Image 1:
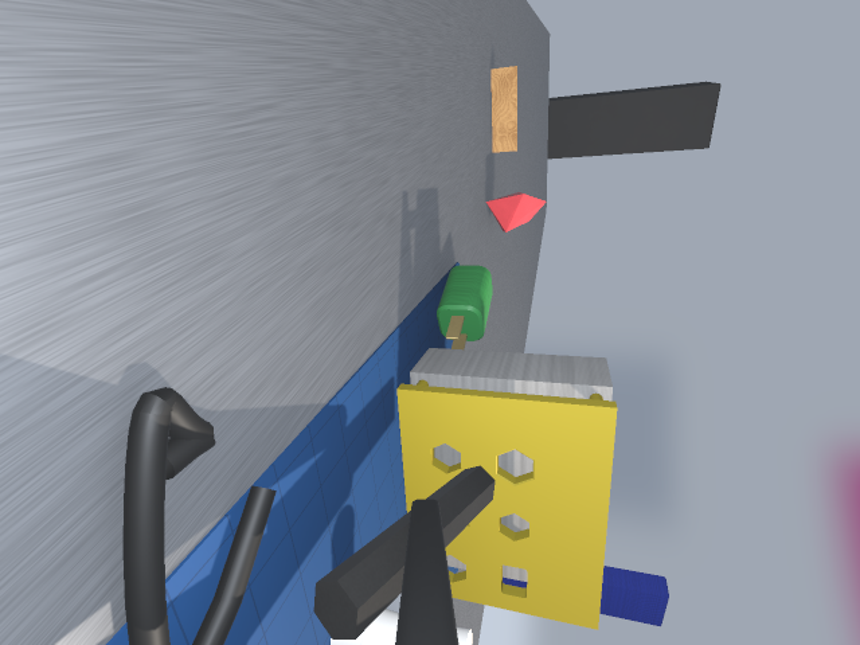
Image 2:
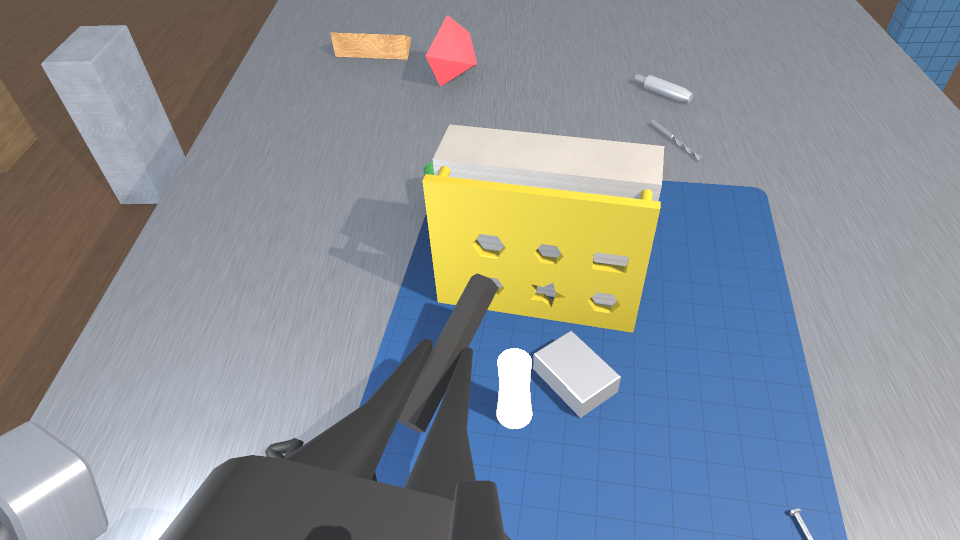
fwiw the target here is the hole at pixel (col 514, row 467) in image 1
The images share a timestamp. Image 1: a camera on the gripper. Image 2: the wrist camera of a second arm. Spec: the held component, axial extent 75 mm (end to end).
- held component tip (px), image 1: [478, 484]
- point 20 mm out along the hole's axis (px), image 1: [508, 503]
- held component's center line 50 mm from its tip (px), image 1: [399, 553]
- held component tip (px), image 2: [484, 282]
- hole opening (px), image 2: [489, 246]
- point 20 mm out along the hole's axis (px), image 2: [479, 276]
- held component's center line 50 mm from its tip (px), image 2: [436, 374]
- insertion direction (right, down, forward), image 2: [0.23, -0.70, 0.67]
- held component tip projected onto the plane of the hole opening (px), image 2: [490, 264]
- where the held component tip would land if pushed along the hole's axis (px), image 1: [484, 464]
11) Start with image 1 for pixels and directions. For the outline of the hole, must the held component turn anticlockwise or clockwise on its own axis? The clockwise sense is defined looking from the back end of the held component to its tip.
anticlockwise
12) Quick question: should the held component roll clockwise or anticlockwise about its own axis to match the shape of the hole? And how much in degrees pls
anticlockwise, 4°
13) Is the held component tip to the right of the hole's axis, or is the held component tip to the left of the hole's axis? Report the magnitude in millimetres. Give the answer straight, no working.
left, 11.6 mm
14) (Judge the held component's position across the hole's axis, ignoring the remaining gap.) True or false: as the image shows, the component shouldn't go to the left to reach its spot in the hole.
True
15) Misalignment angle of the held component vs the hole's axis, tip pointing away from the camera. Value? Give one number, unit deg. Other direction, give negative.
10
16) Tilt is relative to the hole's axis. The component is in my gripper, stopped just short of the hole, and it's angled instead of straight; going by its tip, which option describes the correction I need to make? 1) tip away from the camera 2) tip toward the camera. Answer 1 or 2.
2
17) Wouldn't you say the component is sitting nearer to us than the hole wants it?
No
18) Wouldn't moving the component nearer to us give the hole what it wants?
Yes
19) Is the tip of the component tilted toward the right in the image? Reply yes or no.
yes
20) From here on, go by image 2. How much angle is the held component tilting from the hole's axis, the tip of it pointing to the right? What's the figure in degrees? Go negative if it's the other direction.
9
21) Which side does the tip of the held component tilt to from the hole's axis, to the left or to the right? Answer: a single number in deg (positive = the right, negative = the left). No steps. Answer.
9
